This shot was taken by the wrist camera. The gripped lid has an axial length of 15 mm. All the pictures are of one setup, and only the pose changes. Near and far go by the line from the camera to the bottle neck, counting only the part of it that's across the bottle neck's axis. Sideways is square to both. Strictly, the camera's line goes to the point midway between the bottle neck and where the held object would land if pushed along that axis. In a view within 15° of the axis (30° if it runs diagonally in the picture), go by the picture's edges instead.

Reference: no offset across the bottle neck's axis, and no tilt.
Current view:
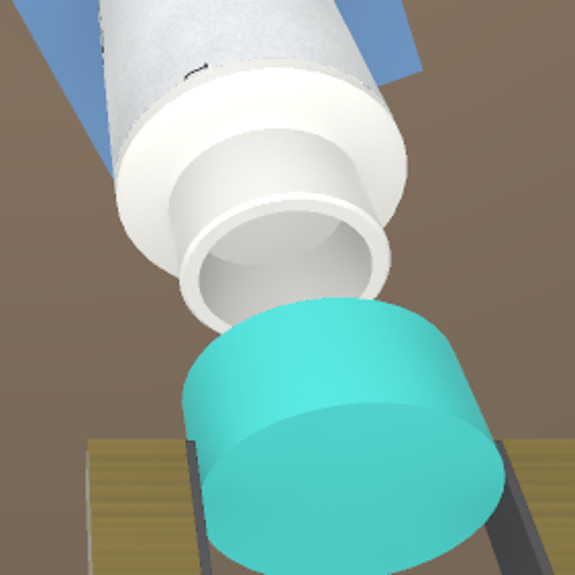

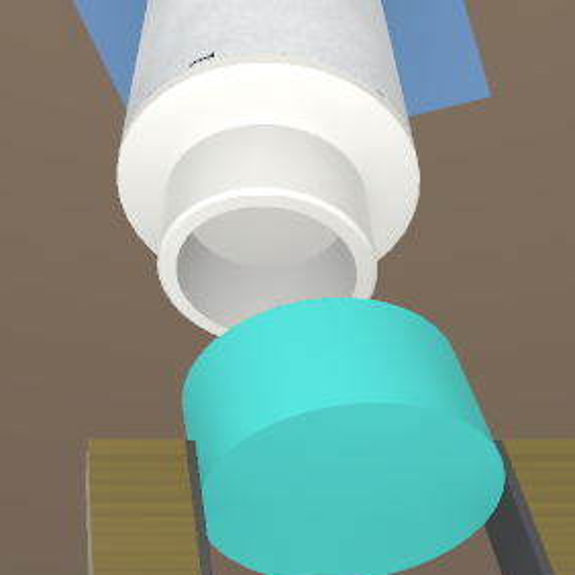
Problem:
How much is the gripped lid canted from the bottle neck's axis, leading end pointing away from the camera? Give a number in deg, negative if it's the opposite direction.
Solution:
-2.2
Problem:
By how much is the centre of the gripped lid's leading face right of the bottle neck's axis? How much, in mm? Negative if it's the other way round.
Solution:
6.5
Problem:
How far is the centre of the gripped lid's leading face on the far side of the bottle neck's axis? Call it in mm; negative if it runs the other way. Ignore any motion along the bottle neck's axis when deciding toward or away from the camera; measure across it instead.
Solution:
3.9
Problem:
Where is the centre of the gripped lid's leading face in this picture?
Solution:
(317, 391)
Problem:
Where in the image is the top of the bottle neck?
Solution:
(264, 274)

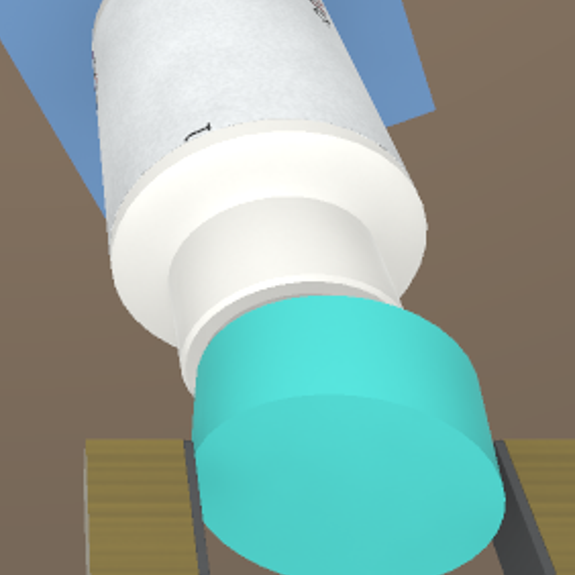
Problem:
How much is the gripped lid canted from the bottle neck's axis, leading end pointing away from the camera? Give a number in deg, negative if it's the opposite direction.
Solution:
5.0
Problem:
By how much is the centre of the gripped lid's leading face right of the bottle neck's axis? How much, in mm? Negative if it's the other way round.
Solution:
3.4
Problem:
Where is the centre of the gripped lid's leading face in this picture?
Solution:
(333, 393)
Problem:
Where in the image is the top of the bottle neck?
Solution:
(296, 360)

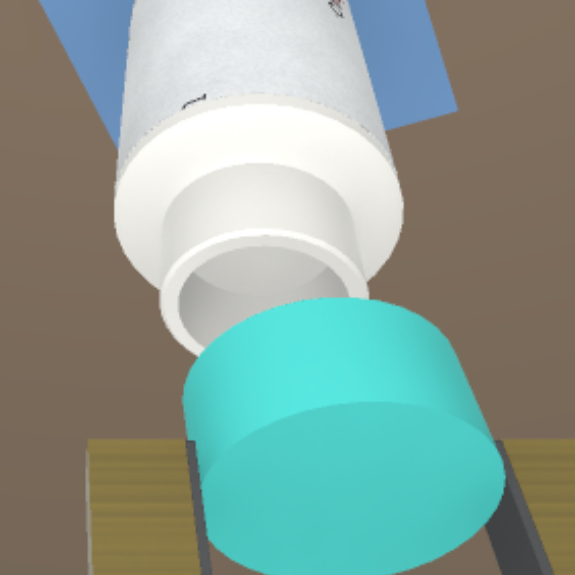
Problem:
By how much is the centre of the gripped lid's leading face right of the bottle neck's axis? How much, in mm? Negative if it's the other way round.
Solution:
6.3
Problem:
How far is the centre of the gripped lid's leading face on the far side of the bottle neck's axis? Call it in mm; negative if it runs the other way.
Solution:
-5.2
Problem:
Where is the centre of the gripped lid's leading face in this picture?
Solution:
(318, 391)
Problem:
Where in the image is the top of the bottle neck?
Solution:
(263, 308)

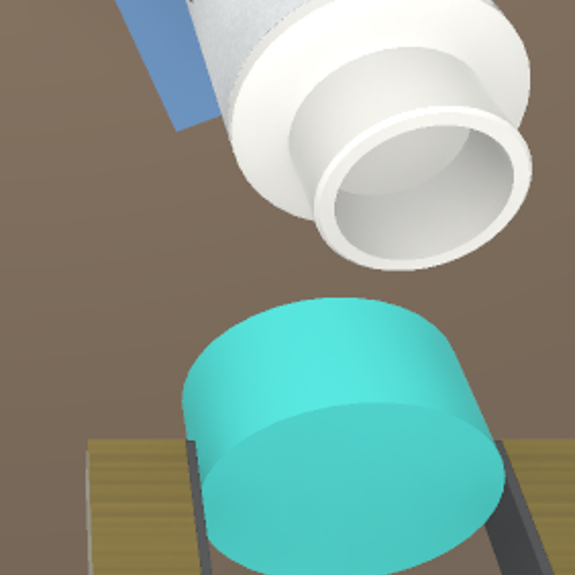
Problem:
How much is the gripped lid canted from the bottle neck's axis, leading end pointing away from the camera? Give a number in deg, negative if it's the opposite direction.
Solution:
1.0
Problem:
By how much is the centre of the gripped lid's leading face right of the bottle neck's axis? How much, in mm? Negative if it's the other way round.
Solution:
-23.3
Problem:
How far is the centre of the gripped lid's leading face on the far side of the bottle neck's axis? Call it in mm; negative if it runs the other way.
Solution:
2.7
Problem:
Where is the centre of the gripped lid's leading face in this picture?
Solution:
(317, 391)
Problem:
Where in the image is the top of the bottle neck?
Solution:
(423, 196)

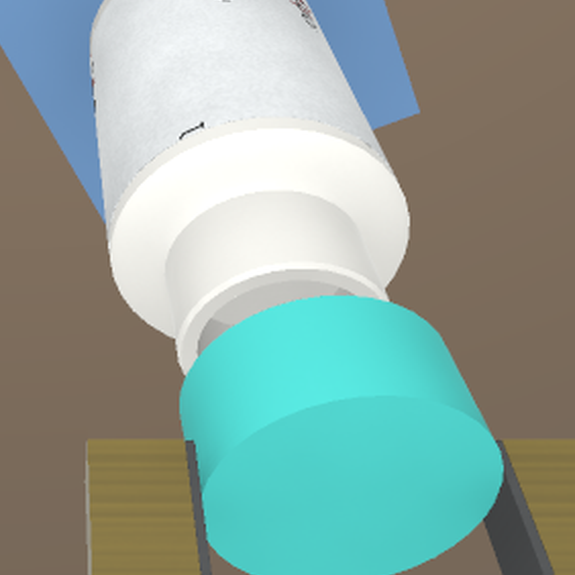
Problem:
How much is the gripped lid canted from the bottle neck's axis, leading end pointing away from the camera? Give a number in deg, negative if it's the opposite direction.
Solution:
0.8
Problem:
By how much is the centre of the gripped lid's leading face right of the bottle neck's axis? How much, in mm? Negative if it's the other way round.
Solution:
1.7
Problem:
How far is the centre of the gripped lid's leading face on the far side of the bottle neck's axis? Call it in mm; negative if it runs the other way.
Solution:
-3.7
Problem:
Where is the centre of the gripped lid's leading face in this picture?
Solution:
(313, 393)
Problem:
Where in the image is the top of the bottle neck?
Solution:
(286, 344)

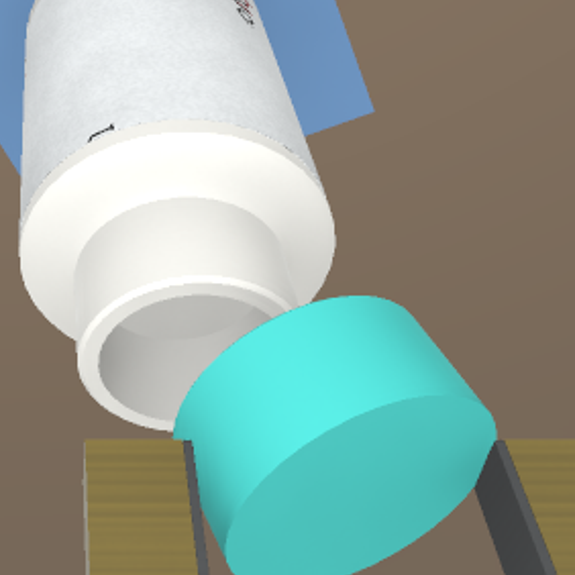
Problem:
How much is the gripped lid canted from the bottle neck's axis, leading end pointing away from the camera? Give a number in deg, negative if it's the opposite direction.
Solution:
-4.9
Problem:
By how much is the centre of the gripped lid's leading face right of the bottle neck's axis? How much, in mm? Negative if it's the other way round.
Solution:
12.7
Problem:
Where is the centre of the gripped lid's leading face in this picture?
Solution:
(298, 393)
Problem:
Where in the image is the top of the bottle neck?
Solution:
(193, 361)

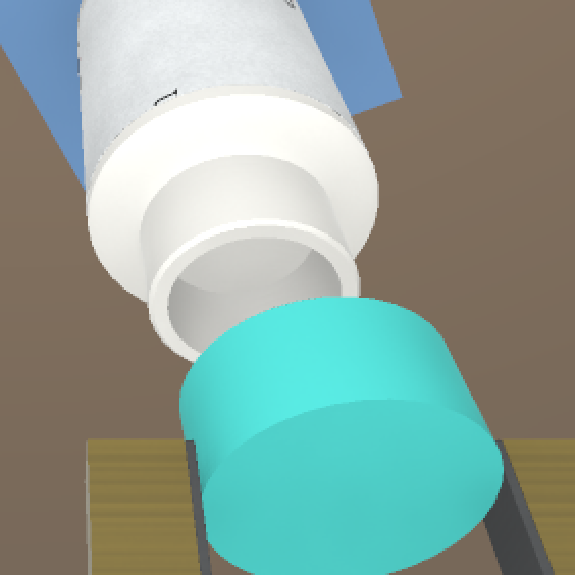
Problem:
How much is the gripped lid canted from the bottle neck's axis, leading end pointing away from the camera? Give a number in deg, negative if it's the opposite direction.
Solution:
-1.3
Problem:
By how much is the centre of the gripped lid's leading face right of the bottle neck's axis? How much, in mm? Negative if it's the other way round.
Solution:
4.7
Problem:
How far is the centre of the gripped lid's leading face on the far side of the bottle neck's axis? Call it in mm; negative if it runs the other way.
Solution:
-0.7
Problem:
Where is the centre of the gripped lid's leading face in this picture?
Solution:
(314, 392)
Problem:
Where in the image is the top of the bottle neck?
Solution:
(254, 302)
